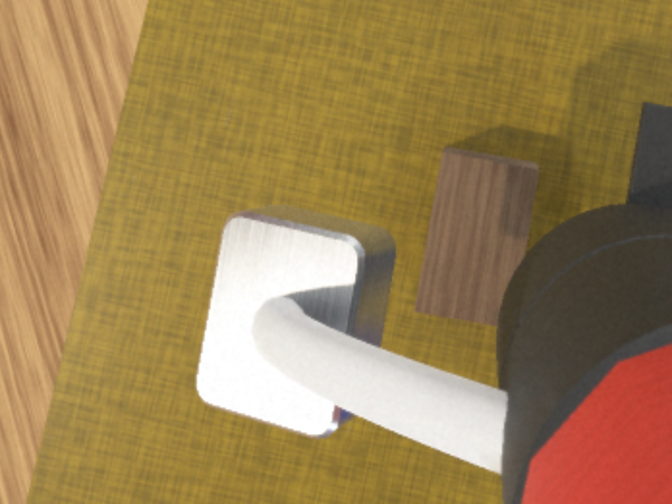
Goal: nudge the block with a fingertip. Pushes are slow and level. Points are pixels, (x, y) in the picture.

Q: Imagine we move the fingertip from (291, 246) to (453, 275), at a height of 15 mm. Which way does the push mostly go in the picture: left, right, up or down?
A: right

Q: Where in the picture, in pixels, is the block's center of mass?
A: (477, 234)

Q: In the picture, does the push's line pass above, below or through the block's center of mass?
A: Below it

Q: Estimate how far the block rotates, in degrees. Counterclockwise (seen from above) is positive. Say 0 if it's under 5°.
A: 21
